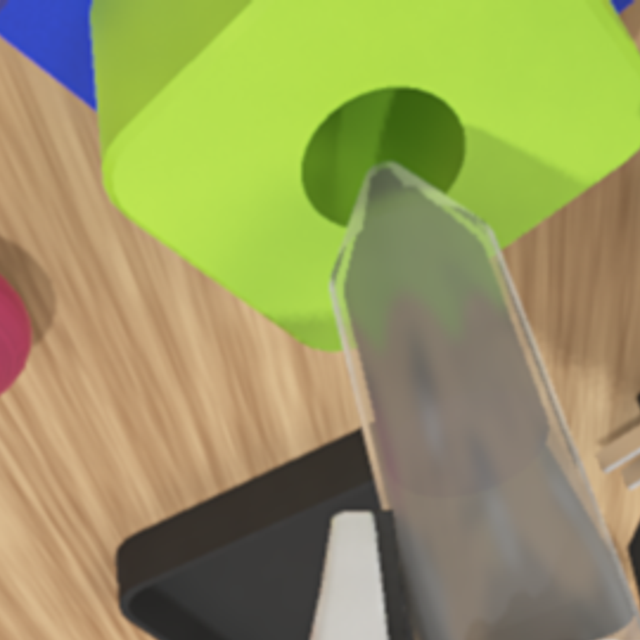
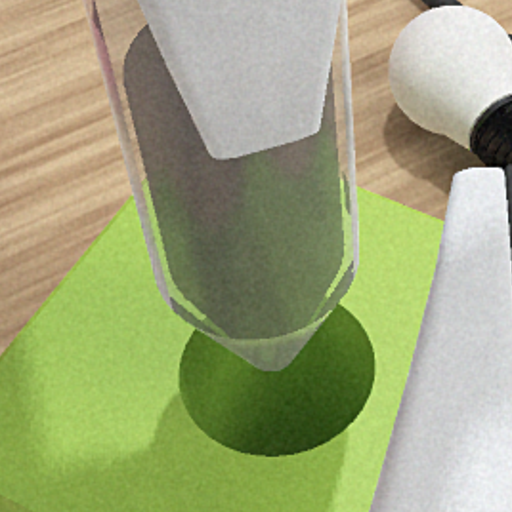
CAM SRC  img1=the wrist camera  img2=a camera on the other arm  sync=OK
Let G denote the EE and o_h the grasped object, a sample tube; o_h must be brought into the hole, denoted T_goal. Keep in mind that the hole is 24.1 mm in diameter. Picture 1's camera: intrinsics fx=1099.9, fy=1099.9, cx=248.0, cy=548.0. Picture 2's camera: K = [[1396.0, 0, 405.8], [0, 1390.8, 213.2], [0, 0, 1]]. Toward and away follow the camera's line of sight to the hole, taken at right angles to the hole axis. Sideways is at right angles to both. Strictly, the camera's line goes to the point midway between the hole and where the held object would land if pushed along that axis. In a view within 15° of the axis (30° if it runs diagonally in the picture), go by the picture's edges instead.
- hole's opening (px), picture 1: (383, 162)
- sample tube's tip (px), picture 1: (384, 179)
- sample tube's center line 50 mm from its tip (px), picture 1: (467, 446)
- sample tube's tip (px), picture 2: (271, 351)
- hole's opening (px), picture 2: (277, 368)
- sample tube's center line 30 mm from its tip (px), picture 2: (248, 198)
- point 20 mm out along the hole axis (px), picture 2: (263, 274)
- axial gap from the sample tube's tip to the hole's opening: 3 mm
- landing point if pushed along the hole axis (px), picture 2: (274, 365)
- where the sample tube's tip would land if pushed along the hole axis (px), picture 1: (379, 164)
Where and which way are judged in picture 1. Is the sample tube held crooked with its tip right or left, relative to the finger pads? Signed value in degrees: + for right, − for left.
-7
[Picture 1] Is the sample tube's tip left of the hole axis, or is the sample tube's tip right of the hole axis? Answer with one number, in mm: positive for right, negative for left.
-1
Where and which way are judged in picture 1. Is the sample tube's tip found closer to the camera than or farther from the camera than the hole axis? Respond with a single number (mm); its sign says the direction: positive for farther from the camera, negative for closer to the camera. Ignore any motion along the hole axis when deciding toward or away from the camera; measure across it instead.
0
